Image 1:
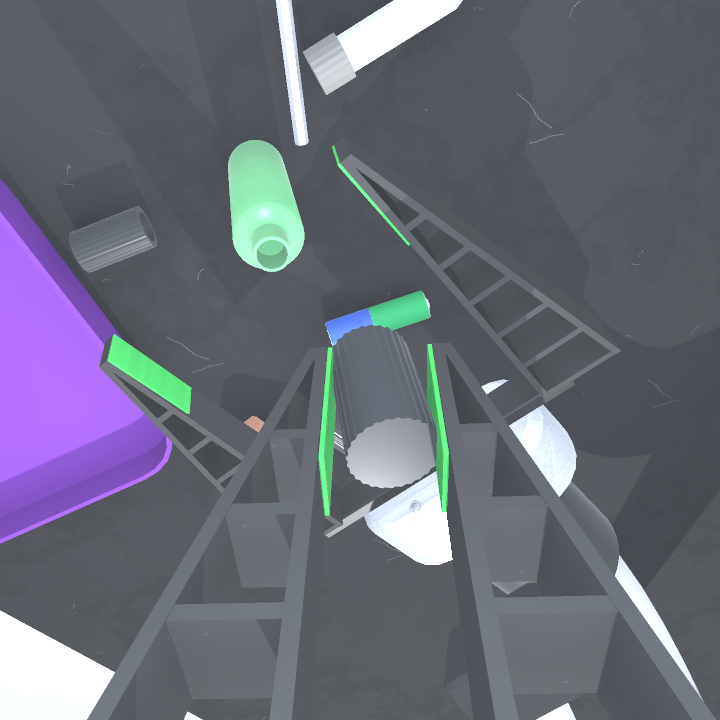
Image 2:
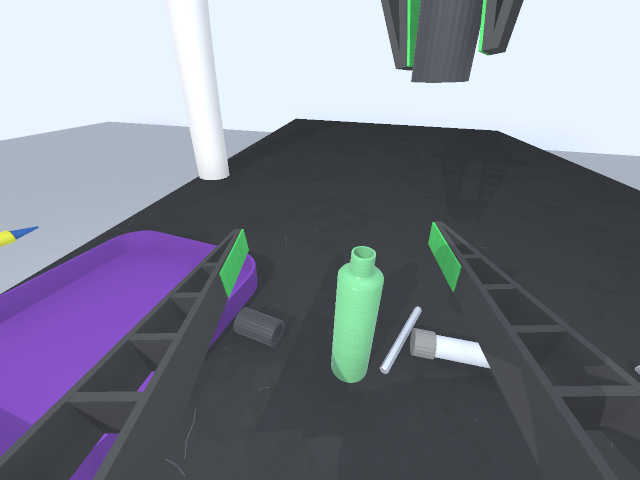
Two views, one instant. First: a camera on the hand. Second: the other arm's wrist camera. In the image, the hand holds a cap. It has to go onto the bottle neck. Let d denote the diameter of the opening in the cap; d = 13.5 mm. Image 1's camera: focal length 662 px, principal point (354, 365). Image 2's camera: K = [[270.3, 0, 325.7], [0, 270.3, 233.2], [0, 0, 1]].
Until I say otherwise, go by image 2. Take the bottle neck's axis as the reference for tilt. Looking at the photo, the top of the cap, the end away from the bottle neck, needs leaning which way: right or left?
right
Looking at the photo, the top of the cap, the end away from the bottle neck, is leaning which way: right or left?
left
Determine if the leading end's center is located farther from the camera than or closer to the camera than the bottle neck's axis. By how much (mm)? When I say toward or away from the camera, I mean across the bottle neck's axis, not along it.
1.1 mm closer
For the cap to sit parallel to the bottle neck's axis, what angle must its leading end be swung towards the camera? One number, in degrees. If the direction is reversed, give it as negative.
2
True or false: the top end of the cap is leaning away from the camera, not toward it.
False
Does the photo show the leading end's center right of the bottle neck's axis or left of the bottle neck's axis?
Right
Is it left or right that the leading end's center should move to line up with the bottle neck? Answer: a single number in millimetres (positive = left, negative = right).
17.4
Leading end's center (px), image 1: (368, 358)
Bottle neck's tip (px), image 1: (272, 254)
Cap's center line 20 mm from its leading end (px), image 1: (384, 418)
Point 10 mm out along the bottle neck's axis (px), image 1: (274, 268)
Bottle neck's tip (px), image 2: (363, 252)
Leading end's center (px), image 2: (439, 81)
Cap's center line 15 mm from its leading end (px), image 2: (448, 24)
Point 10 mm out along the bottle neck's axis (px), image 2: (366, 235)
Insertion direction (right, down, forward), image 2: [-0.04, 0.86, 0.51]
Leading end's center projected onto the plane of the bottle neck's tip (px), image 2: (400, 260)
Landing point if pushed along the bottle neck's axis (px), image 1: (322, 232)
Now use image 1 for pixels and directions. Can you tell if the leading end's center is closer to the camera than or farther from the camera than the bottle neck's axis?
Closer
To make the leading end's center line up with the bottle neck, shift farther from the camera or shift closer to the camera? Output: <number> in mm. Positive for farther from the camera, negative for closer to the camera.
3.0
